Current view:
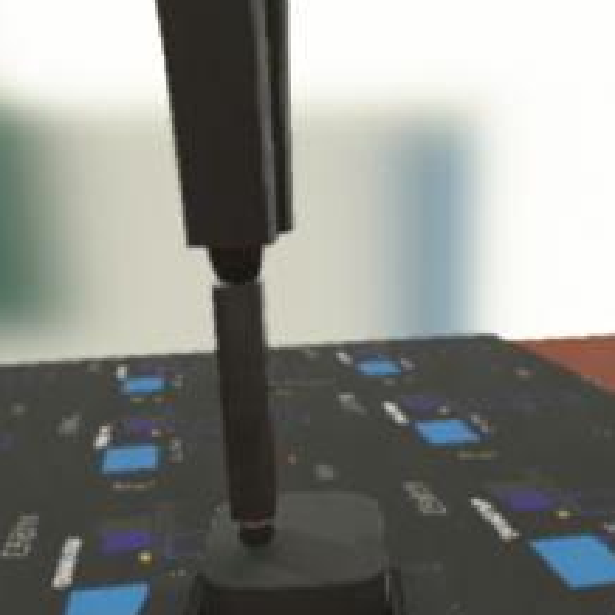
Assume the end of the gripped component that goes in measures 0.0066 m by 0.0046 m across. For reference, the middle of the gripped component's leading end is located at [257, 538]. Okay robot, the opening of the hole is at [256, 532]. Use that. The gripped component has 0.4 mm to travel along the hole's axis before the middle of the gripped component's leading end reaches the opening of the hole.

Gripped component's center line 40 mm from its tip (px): [237, 267]
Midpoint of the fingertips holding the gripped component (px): [246, 237]
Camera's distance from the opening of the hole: 13.1 cm
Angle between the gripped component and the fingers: 0°
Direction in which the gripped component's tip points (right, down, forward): [0.03, 0.93, 0.36]
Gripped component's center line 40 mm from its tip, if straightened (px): [237, 267]
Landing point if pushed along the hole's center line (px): [257, 540]

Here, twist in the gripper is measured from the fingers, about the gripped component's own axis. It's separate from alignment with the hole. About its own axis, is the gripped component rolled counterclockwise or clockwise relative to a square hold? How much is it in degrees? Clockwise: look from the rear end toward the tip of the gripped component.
Unclear from this view: somewhere between 12° clockwise and 18° counterclockwise. A closer look or another angle would help.

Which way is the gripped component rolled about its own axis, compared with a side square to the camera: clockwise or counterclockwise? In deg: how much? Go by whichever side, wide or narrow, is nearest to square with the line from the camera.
Unclear from this view: probably between 18° clockwise and 13° counterclockwise. A closer look or another angle would help.

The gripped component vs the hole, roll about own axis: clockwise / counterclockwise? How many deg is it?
Can't tell exactly from this view: somewhere between 14° clockwise and 16° counterclockwise. I'd look again from closer, or from another side.

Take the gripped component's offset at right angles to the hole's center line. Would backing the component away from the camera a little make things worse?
No

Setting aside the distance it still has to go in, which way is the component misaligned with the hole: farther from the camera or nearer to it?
Nearer

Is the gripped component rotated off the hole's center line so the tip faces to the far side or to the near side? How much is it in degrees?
0°
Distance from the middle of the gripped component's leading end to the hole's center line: 3 mm
